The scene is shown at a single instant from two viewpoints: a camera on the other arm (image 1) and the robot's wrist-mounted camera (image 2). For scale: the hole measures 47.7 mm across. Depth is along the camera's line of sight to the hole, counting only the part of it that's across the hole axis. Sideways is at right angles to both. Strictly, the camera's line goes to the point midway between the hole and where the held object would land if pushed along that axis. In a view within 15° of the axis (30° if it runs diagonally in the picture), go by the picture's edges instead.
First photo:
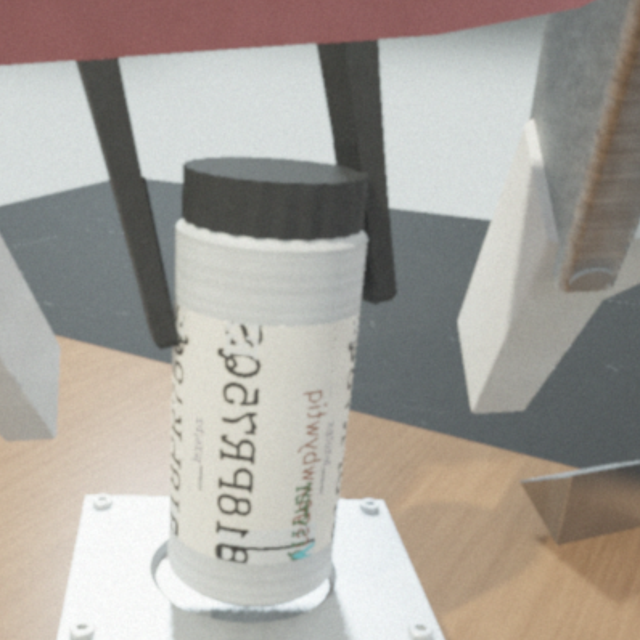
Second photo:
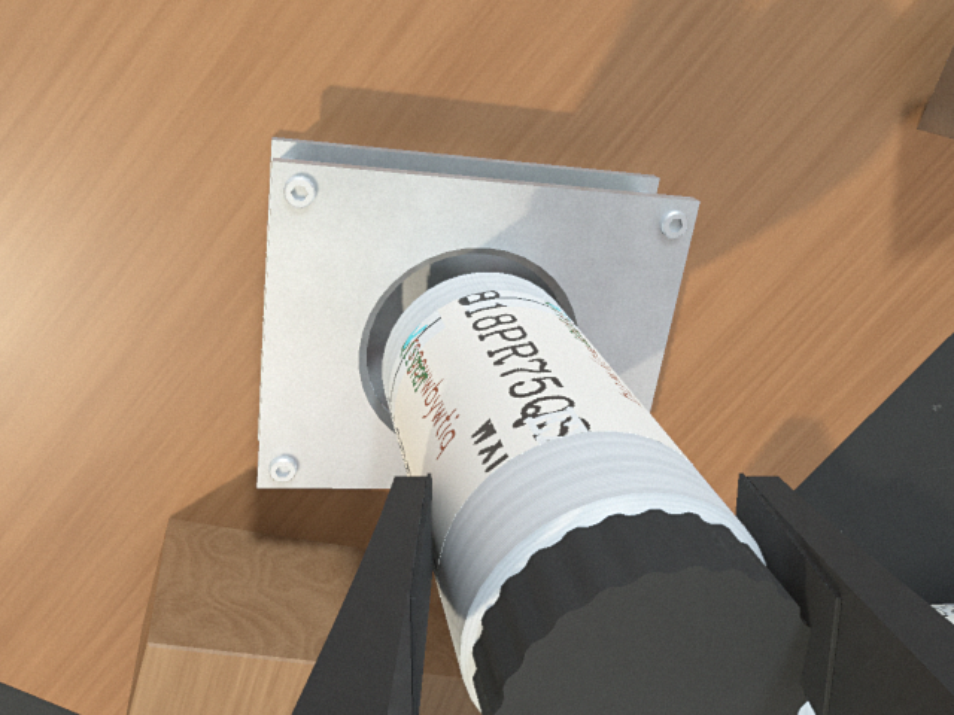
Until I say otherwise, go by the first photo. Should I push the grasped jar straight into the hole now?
Not yet. Shift the grasped jar 1.6 mm left. Then guide it straight in.
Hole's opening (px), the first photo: [243, 567]
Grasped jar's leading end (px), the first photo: [249, 564]
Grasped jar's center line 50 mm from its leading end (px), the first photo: [260, 394]
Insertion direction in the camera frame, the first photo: [-0.06, 0.92, 0.39]
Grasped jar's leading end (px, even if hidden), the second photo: [478, 362]
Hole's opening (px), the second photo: [471, 356]
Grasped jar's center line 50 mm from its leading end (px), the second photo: [537, 475]
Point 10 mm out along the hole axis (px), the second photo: [480, 374]
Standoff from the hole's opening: 1.5 mm
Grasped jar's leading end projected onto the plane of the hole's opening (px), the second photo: [477, 359]
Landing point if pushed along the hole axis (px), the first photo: [249, 568]
